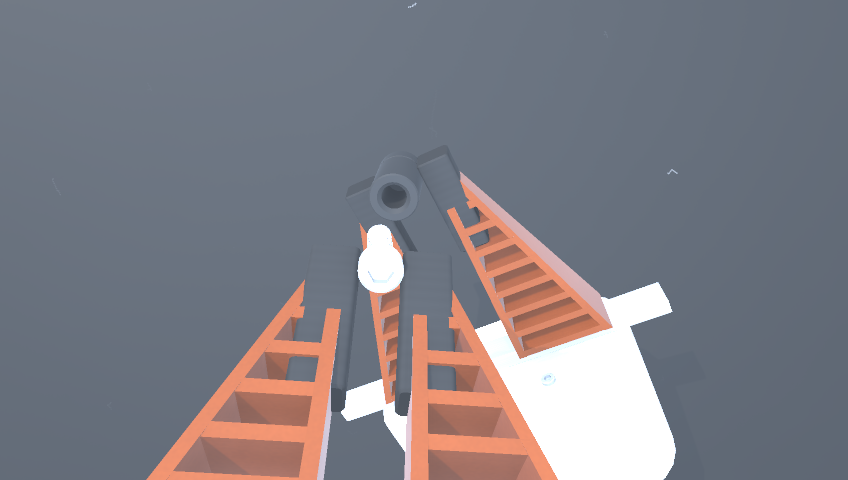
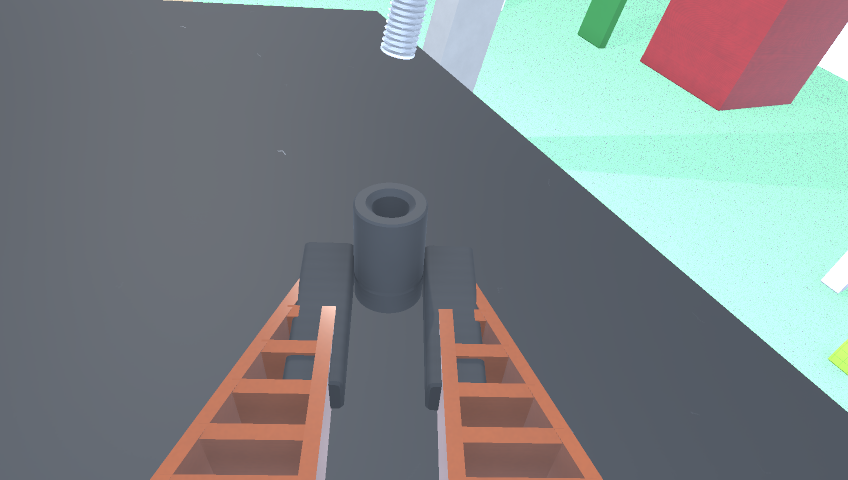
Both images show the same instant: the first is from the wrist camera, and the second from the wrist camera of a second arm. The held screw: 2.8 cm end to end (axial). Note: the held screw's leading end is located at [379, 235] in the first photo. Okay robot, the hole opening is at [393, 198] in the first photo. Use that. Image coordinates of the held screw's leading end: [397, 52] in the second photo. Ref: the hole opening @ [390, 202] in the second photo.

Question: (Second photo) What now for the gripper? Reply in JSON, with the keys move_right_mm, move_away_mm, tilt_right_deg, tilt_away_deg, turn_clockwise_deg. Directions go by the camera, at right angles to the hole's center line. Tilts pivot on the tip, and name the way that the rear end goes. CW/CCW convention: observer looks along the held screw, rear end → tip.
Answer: {"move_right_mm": -0.3, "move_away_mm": -1.2, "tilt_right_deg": -11, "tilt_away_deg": -5, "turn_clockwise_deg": 0}
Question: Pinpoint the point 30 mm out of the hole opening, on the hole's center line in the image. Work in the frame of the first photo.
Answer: [380, 241]
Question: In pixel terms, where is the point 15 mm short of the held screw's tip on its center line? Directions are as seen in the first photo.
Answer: [380, 253]
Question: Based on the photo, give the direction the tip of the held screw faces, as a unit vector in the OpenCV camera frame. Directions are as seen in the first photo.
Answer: [-0.08, -0.27, 0.96]
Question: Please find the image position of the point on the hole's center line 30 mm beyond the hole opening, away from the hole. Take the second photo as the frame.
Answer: [395, 52]
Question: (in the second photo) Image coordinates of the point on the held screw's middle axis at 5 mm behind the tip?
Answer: [404, 22]
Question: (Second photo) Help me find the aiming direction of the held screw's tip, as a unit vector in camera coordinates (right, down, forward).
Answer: [-0.25, 0.80, 0.55]
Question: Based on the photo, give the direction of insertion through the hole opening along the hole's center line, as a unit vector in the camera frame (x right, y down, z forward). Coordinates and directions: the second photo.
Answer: [-0.06, 0.77, 0.63]
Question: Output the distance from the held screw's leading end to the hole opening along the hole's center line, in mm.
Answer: 29
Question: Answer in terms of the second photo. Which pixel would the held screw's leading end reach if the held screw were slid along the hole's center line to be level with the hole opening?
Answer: [392, 199]
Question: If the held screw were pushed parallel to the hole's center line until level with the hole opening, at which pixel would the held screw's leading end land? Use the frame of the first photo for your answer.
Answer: [392, 194]
